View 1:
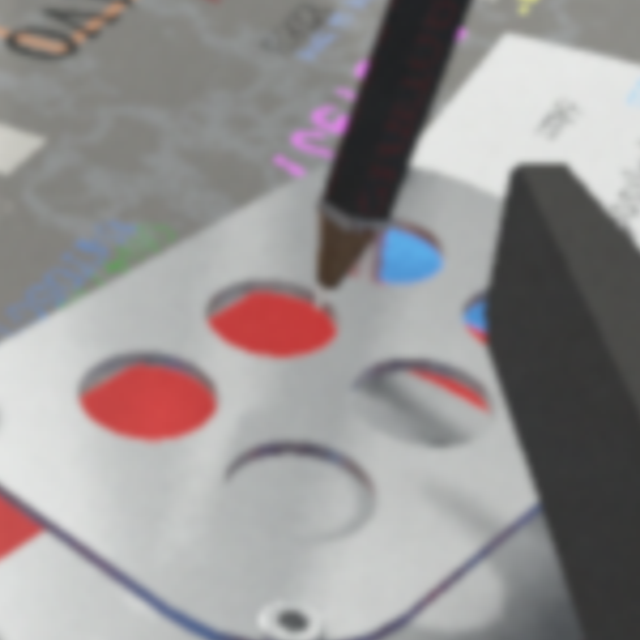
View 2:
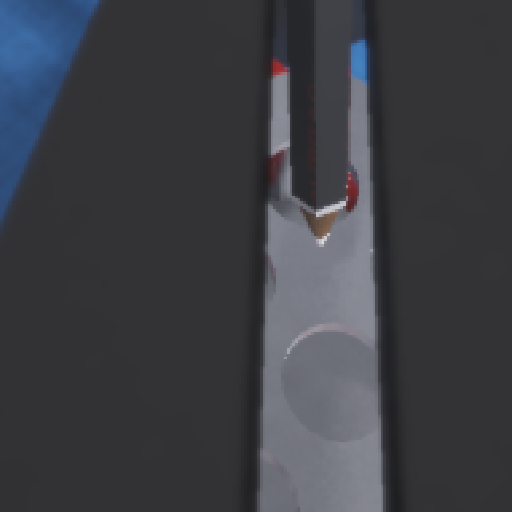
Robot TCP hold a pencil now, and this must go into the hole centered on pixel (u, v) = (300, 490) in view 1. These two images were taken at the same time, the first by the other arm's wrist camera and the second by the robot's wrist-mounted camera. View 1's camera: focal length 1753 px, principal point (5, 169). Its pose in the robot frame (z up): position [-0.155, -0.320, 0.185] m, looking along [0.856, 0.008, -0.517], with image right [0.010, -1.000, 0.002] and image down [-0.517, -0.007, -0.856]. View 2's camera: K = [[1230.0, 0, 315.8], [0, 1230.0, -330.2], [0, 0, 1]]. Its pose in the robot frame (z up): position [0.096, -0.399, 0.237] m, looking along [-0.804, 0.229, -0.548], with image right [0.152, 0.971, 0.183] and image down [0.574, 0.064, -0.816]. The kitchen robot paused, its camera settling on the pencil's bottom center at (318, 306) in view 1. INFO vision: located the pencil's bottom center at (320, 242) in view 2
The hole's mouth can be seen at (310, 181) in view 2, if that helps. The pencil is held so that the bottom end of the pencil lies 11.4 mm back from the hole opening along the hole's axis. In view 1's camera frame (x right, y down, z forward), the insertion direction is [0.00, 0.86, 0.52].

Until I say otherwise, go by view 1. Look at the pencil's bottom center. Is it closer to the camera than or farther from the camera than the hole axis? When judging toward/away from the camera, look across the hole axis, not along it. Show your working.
View 1: bottom at (318, 306), hole at (300, 490)
View 2: bottom at (320, 242), hole at (310, 181)
Let g be the gap along the axis, d the offset away from view 1's camera, and s the offset to the right in view 1
s ≈ -0.3 mm
In view 1 it looks 19.9 mm out along the axis: 0.76 g + 0.65 d = 19.9
In view 2 it looks -7.3 mm out along the axis: 0.57 g - 0.8 d - 0.17 s = -7.3
Solving: g = 11.4 mm, d = 17.3 mm
=> Farther

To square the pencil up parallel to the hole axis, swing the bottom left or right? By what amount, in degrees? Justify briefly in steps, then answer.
Bottom at (318, 306)
30 mm back along its center line: (403, 72)
If it were straight, that would be at (347, 62)
The difference has a component of 57.1 px right
At about 10.19 px/mm, that's 57.1 / 10.19 = 5.6 mm
Its back end leans asin(5.6 / 30) = 11° that way, so its bottom points left
=> Right, 11°
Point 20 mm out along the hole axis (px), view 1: (318, 335)
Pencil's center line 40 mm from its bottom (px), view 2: (319, 59)
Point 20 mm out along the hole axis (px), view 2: (334, 103)
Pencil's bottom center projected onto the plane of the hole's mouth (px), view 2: (306, 285)
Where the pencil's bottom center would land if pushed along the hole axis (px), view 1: (309, 388)
